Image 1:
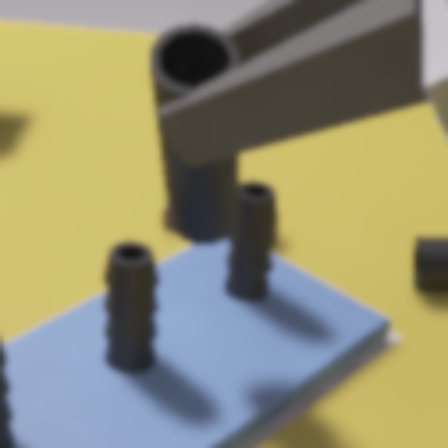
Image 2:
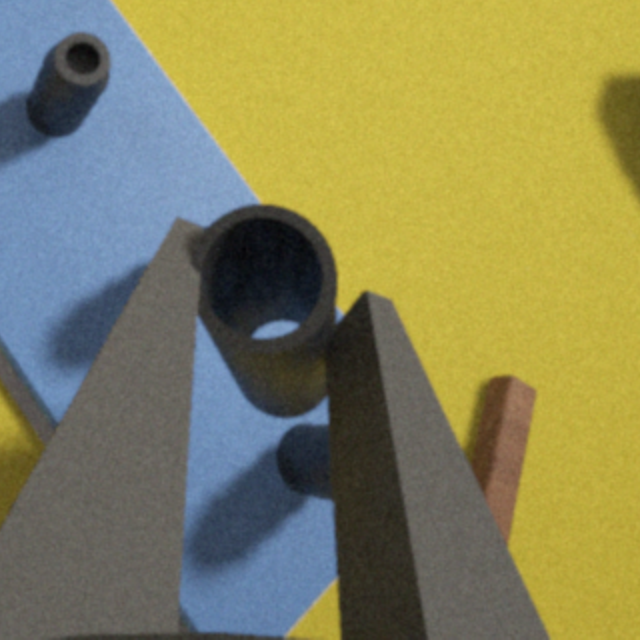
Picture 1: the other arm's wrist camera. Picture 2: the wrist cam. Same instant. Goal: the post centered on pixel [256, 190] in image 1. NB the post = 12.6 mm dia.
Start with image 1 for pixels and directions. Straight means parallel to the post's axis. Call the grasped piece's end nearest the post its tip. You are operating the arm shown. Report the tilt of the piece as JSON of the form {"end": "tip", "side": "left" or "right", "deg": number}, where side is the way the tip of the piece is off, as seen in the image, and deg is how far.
{"end": "tip", "side": "right", "deg": 3}
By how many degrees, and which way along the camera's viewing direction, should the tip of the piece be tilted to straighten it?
26° toward the camera
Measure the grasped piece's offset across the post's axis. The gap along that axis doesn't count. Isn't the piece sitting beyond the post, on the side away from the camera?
No
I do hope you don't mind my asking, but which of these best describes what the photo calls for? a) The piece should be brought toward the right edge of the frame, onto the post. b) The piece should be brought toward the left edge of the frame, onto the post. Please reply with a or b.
a
